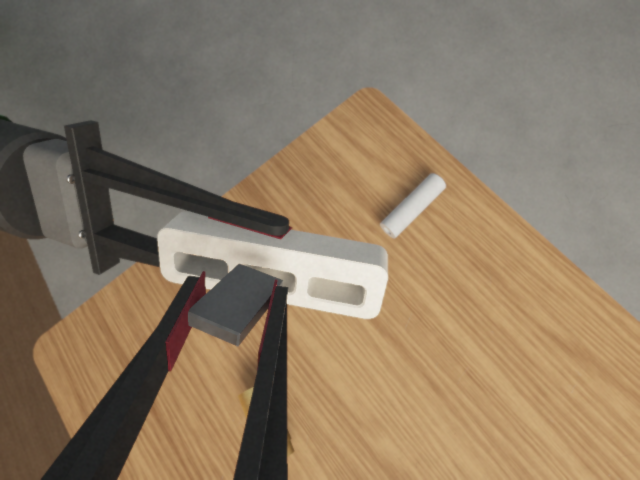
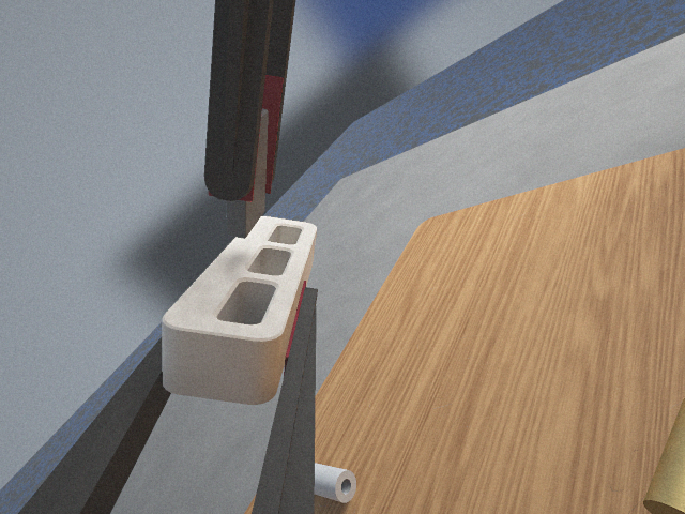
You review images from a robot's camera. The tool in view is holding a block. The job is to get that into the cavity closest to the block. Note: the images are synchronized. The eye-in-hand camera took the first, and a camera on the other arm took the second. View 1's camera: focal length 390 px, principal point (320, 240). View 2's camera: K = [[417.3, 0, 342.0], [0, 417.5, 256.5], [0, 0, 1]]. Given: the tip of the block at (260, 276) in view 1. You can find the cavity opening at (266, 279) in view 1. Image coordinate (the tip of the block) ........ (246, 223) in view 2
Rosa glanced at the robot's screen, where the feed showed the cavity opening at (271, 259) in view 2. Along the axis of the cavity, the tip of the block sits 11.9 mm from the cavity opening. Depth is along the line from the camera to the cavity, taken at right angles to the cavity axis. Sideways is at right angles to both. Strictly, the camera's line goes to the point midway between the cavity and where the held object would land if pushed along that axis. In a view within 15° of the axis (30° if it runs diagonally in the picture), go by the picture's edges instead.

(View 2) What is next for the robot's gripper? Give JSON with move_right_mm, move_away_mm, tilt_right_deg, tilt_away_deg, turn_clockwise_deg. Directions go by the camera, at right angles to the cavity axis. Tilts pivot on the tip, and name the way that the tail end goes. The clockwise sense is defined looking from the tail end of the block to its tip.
{"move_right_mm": 9.5, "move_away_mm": -1.7, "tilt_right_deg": 2, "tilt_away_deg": 11, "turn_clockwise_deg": -4}
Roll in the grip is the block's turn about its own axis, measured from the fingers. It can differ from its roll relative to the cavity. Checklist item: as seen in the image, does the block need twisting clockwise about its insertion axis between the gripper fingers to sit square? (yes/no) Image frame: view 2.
No
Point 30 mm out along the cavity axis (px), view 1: (247, 320)
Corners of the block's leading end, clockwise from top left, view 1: (240, 263), (282, 279), (281, 289), (239, 273)
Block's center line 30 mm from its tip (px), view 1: (223, 317)
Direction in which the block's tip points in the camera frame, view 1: [0.33, -0.42, 0.84]
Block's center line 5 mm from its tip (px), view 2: (247, 211)
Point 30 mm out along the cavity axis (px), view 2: (278, 176)
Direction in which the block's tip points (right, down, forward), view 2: [-0.13, 0.85, 0.52]
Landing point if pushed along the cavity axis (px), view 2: (244, 255)
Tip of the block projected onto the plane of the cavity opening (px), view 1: (267, 262)
